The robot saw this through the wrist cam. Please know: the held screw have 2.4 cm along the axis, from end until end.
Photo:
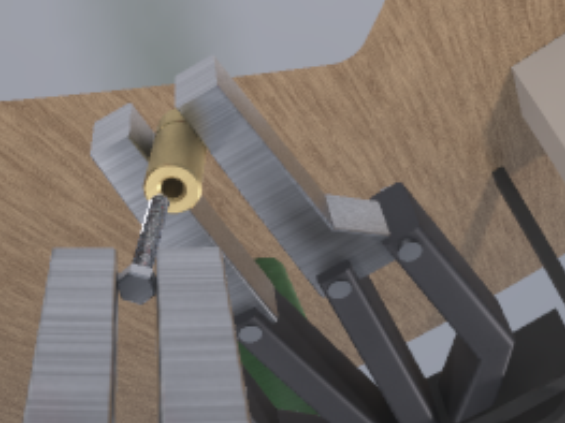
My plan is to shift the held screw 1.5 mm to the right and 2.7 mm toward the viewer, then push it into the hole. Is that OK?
No. That move goes the wrong way. Shift the held screw 1.5 mm to the right and 2.7 mm away from the viewer. Then slide it straight in.
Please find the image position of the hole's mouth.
(171, 189)
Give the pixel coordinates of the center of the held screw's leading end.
(159, 202)
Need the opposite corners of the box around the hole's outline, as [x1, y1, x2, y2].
[160, 179, 183, 199]
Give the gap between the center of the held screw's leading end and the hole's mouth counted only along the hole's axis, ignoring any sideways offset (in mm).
9.5 mm
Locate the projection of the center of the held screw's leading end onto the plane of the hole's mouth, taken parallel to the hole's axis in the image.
(165, 173)
